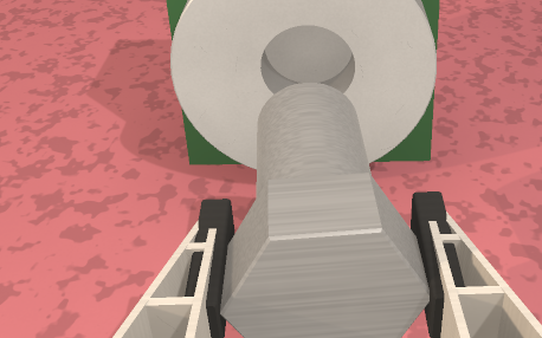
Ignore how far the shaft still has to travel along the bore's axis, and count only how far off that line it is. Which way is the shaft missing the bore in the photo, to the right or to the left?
It's missing it to the right.
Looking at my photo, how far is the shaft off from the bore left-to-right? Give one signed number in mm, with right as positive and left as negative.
+1 mm
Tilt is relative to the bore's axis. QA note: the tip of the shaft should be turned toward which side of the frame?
Right
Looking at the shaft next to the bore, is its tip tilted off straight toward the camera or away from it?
Its tip is tilted off away from the camera.
